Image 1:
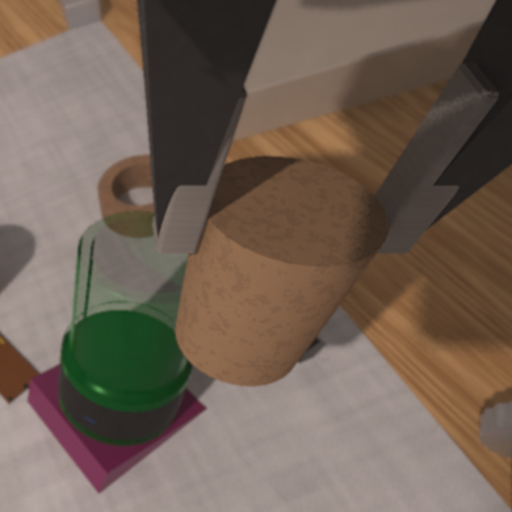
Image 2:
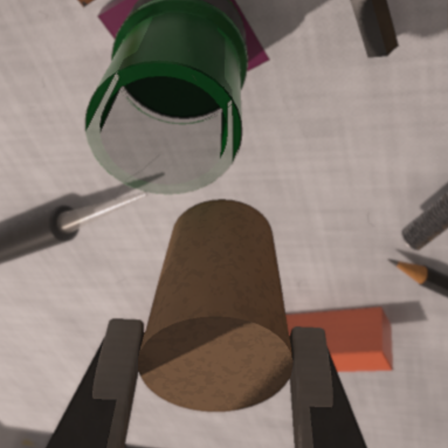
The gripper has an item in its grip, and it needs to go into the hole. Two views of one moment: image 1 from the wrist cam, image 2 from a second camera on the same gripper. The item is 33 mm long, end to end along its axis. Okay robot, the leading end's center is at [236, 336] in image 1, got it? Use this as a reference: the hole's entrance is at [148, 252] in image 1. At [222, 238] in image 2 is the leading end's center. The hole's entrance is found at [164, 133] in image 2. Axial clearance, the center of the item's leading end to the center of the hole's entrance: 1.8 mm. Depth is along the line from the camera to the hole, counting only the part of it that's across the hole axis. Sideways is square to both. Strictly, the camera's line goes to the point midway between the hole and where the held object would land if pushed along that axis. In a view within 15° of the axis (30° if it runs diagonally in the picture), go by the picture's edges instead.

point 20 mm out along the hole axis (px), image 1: [163, 181]
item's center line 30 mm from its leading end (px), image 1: [285, 220]
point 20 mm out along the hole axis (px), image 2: [151, 190]
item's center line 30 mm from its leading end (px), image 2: [216, 353]
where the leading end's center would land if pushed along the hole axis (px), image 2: [222, 233]
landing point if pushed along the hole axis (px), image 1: [233, 342]
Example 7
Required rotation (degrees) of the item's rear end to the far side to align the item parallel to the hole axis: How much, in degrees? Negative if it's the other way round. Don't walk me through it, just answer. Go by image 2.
-1
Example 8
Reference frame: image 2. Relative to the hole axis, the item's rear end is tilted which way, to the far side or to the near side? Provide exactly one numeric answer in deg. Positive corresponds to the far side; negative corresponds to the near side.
1
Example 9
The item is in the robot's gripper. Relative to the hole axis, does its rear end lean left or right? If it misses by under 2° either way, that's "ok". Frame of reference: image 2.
ok
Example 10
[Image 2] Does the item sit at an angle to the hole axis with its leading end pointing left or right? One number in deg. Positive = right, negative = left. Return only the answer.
1
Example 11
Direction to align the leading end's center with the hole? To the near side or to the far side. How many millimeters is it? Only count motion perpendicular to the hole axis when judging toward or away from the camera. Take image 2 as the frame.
near side, 28 mm
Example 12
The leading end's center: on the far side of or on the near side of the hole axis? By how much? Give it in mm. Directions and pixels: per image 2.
far side, 28 mm
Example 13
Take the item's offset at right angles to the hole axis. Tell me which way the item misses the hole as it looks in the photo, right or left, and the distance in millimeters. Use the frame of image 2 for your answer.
Right, 16 millimeters
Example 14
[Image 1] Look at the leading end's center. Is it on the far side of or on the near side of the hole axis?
near side
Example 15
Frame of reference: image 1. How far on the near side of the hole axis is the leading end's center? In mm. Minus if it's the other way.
21
